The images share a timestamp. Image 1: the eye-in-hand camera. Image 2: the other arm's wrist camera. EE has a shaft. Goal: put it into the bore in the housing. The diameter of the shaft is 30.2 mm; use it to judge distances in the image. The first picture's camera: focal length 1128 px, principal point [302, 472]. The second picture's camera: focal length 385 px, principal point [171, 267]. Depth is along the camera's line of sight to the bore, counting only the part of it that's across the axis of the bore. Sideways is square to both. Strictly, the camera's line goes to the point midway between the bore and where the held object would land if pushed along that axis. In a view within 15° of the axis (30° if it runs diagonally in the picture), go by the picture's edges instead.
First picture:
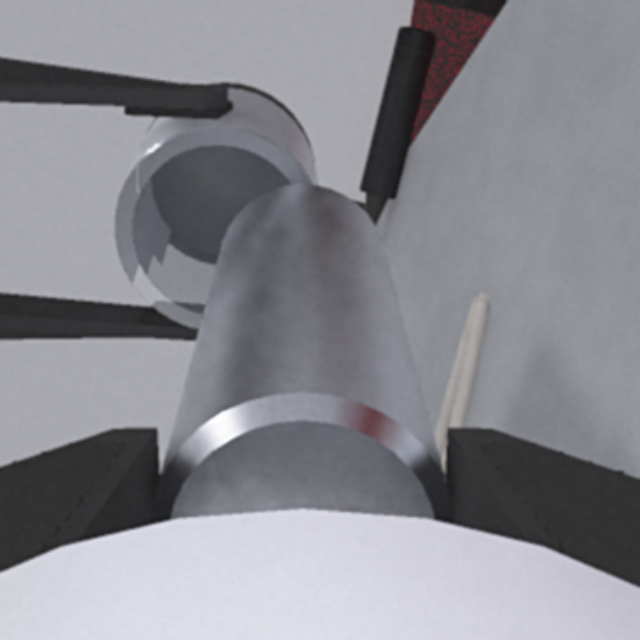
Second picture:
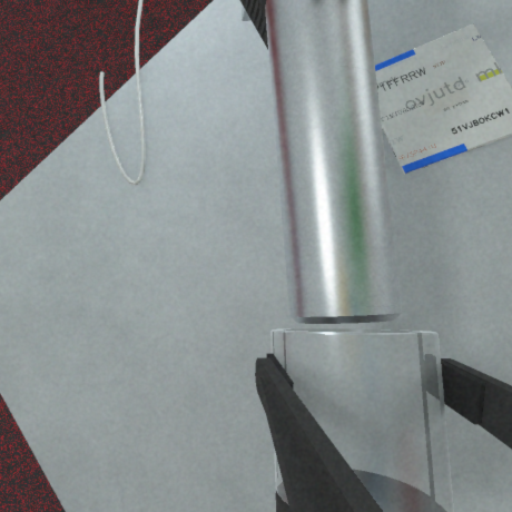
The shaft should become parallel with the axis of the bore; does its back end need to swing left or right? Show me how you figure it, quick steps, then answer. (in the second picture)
Tip at [343, 321]
50 mm back along its center line: [328, 157]
If it were straight, that would be at [334, 159]
The difference has a component of 6.2 px left
At about 3.52 px/mm, that's 6.2 / 3.52 = 1.8 mm
Its back end leans asin(1.8 / 50) = 2° that way, so its tip points right
=> right
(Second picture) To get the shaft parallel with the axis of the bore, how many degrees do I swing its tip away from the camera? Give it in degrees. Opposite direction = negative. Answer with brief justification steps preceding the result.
If it were straight, the shaft would be seen about 90° from end-on
It's seen about 87° from end-on
Its back end leans 90 - 87 = 3° toward the camera, so its tip points away from the camera
=> -3
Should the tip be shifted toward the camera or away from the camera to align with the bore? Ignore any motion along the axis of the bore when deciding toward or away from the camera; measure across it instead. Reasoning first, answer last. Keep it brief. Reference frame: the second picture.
The second picture: tip at [343, 321], bore at [347, 330]
The first picture: tip at [302, 265], bore at [219, 234]
Let g be the gap along the axis, d the offset away from the second picture's camera, and s the offset to the right in the second picture
s ≈ -0.9 mm
In the second picture it looks 2.7 mm out along the axis: 1.0 g + 0.02 d = 2.7
In the first picture it looks 15.6 mm across the axis (right is positive): 0.97 d - 0.24 s = 15.6
Solving: g = 2.4 mm, d = 15.9 mm
=> toward
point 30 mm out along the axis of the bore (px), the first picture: [213, 287]
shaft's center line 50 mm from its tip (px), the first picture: [302, 356]
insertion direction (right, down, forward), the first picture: [-0.03, -0.47, 0.88]
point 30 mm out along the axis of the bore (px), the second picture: [341, 216]
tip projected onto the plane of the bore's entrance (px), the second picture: [343, 329]
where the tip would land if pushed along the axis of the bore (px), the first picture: [302, 261]
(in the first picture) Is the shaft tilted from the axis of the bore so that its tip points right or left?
right
